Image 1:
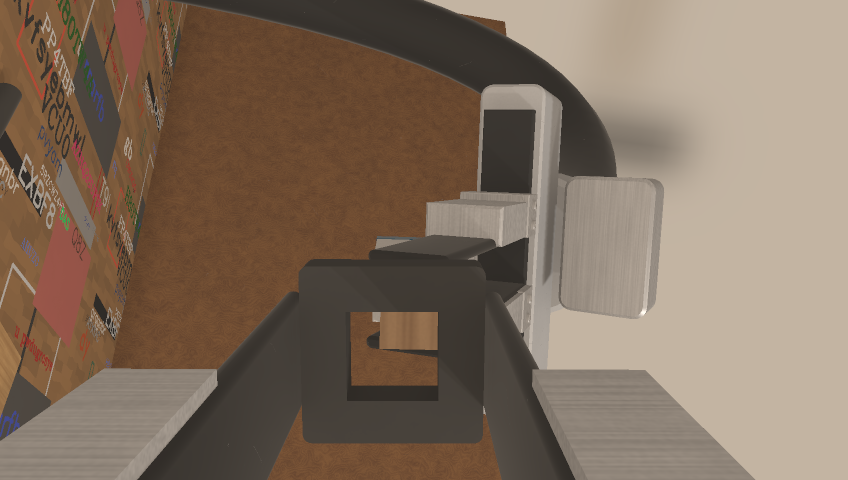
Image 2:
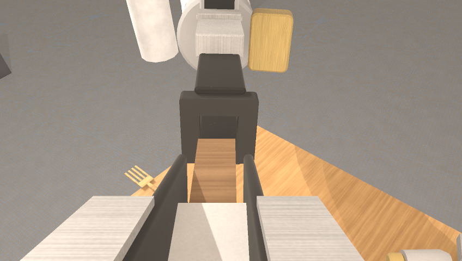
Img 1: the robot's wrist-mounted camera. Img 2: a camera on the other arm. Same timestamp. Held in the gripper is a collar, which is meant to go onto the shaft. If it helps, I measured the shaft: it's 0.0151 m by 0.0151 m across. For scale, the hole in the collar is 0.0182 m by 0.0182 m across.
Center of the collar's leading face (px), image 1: (394, 344)
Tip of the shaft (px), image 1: (411, 319)
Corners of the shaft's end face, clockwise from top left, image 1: (381, 288), (442, 289), (440, 350), (379, 348)
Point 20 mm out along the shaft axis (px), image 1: (413, 341)
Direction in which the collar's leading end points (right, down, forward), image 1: [0.00, -0.15, 0.99]
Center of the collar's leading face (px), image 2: (218, 133)
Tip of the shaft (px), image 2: (217, 153)
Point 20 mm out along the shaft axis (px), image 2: (218, 128)
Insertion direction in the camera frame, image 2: [0.00, 0.54, -0.84]
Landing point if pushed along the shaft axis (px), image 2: (217, 161)
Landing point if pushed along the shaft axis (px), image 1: (393, 319)

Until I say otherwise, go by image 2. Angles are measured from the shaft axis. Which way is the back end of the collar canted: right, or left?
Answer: It's canted left.

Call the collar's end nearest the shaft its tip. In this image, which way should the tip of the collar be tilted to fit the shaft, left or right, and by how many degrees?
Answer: Left, 1.7 degrees

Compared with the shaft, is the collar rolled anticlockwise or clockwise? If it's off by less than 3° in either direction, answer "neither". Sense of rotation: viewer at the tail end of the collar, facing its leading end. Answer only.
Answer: neither

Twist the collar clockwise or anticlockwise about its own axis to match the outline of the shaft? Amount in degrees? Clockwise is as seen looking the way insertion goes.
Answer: Clockwise, 1.8°

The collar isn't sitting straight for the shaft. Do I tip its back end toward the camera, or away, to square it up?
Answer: Toward

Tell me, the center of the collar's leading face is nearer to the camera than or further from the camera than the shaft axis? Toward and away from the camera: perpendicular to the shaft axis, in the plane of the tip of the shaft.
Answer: Further

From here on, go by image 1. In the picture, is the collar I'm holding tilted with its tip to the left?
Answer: No
